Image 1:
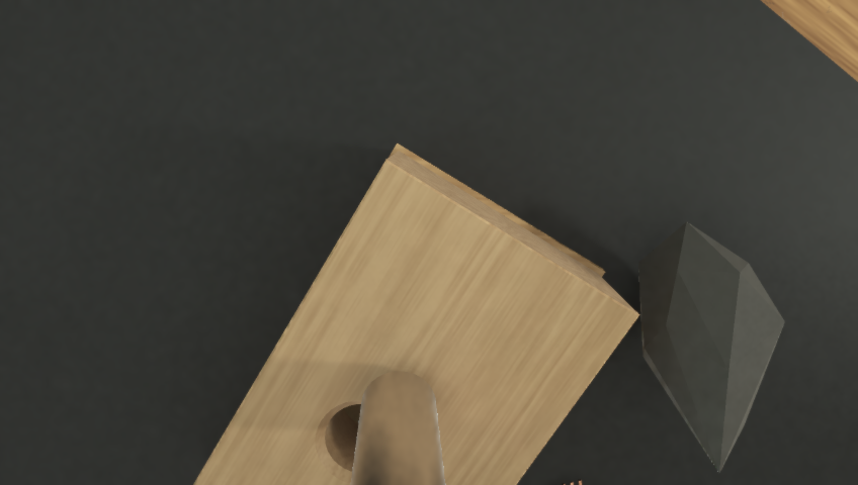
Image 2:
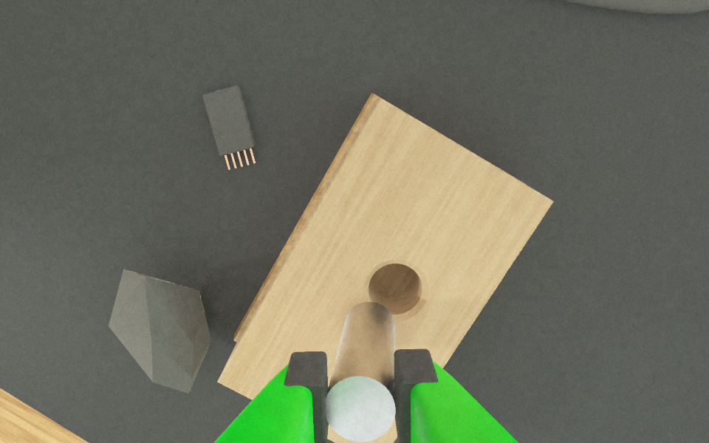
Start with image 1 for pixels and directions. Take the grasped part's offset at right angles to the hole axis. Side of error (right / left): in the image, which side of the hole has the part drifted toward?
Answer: Right
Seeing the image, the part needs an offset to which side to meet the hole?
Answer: The left
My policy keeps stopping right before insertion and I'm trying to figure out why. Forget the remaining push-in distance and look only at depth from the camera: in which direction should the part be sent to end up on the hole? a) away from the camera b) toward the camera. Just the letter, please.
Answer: a
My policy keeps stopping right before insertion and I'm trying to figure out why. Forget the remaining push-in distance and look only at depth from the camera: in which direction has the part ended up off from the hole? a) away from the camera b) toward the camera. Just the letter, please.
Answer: b
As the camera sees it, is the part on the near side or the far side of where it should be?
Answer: the near side
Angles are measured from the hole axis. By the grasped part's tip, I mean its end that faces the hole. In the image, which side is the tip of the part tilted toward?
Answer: Left
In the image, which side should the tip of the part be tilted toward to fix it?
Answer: Right
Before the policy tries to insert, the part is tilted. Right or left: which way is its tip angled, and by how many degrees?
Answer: Left, 4 degrees
